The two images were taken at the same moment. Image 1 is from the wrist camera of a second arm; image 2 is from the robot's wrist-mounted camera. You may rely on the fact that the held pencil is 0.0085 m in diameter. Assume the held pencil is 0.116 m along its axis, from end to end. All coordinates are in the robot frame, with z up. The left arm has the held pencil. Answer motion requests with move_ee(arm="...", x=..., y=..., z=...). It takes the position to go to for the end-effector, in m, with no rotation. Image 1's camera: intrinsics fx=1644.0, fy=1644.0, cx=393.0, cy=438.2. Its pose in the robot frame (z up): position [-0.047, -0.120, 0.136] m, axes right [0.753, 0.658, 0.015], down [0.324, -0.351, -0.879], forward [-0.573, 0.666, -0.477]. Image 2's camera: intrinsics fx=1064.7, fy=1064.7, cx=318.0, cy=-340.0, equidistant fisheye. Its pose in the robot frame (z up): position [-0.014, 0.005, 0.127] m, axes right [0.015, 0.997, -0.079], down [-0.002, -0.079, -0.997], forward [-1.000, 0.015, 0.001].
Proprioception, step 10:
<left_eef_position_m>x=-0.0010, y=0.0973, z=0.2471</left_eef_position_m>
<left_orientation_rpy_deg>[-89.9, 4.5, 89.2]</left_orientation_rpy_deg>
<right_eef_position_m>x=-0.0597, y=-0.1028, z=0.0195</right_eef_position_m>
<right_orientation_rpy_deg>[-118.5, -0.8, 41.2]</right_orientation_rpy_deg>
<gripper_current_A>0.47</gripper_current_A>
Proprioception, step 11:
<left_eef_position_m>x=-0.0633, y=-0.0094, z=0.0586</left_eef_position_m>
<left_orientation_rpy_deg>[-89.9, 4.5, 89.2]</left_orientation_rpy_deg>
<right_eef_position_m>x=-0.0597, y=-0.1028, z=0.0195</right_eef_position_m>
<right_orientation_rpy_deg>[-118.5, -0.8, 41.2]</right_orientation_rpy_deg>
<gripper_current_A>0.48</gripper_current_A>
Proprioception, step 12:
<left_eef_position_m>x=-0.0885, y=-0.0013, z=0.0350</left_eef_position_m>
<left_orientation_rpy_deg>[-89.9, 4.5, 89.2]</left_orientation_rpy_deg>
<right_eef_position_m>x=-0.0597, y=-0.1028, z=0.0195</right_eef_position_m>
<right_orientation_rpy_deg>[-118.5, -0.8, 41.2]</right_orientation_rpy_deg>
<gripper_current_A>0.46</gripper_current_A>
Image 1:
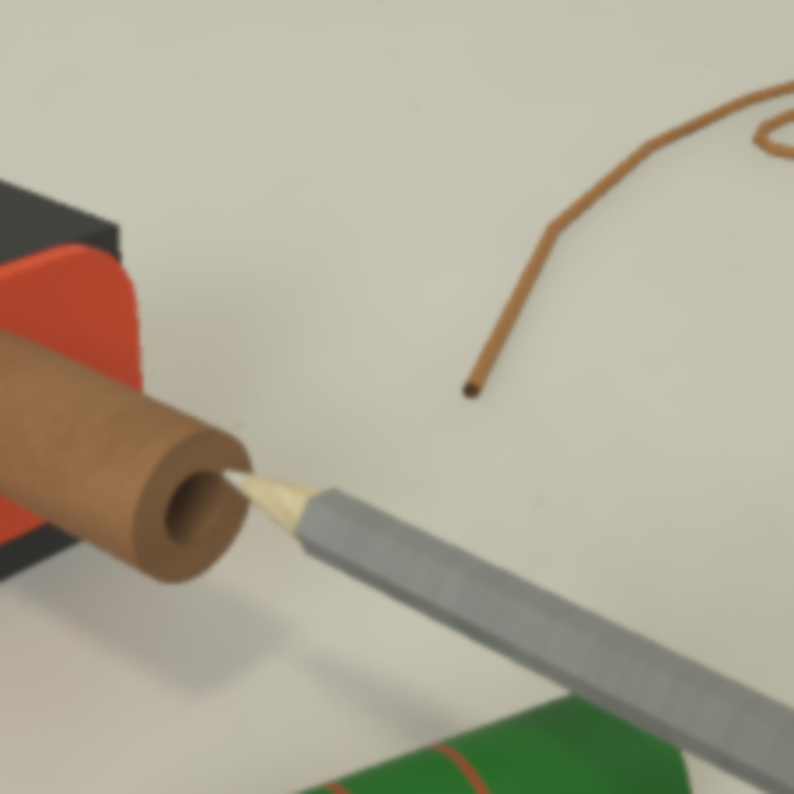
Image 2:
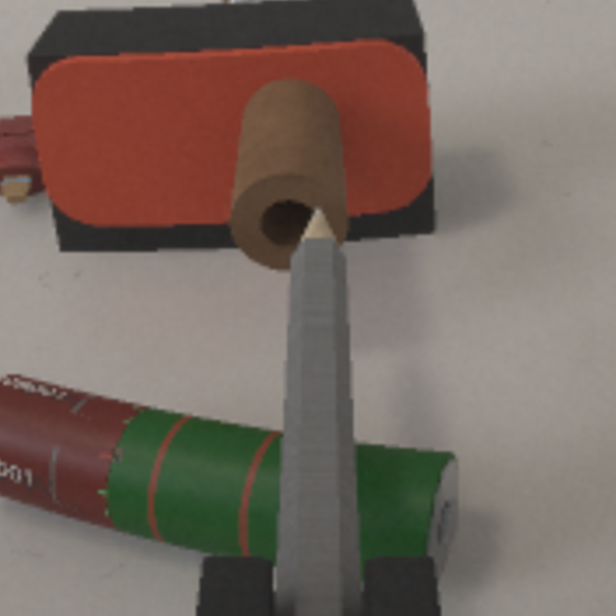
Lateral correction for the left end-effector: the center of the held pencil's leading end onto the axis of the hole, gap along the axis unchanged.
move_ee(arm="left", x=-0.0885, y=-0.0065, z=0.0323)

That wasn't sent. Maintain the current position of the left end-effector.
move_ee(arm="left", x=-0.0885, y=-0.0013, z=0.0350)
